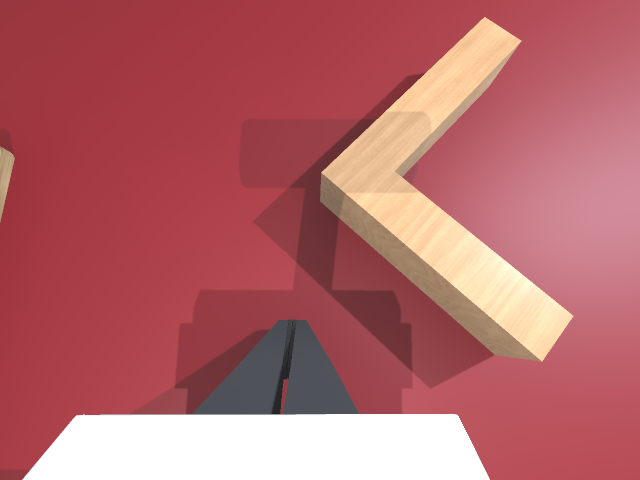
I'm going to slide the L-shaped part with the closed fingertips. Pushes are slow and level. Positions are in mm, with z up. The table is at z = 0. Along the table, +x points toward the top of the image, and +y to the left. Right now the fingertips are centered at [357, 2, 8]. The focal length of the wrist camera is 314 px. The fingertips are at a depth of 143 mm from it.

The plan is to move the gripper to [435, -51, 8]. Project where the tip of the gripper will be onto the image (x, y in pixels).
[398, 172]

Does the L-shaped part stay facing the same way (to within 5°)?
No

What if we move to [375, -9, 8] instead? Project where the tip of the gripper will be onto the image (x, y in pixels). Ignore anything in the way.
[318, 286]
